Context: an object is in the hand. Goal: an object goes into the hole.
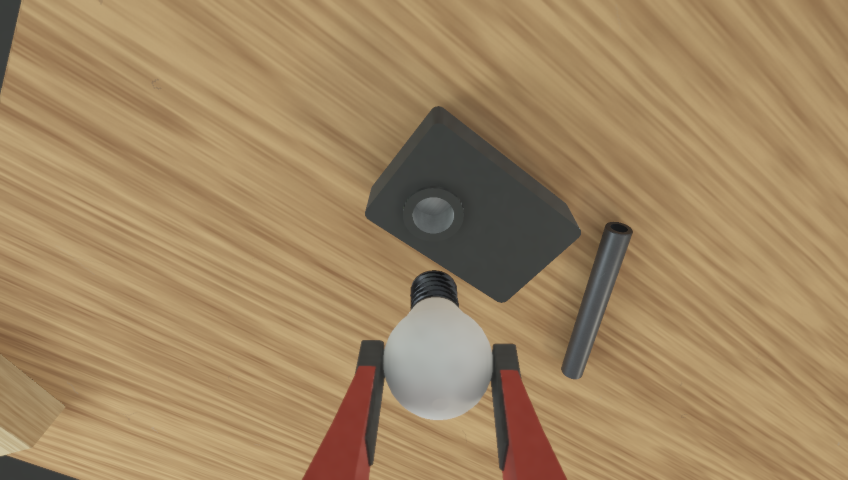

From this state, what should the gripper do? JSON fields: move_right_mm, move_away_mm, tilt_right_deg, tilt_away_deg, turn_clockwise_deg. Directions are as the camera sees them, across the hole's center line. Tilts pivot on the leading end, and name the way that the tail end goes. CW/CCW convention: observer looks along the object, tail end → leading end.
{"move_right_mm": 0.0, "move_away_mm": -3.8, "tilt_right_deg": -2, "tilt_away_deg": 4, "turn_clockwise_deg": 0}

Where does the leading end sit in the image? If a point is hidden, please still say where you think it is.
[433, 288]

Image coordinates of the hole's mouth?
[433, 215]

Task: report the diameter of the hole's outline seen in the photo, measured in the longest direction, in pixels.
41 px

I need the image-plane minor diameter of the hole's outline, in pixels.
36 px

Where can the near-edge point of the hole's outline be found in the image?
[433, 197]

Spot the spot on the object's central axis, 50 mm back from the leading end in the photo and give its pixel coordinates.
[440, 398]

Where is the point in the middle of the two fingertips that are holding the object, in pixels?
[437, 355]

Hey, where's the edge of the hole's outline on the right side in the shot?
[453, 215]

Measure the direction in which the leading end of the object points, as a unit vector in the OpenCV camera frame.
[-0.02, -0.48, 0.87]

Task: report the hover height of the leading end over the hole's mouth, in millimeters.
46.5 mm

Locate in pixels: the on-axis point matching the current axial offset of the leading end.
[433, 279]

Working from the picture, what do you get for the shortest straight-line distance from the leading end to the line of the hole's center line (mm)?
3.8 mm

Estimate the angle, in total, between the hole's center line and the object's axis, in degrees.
4°
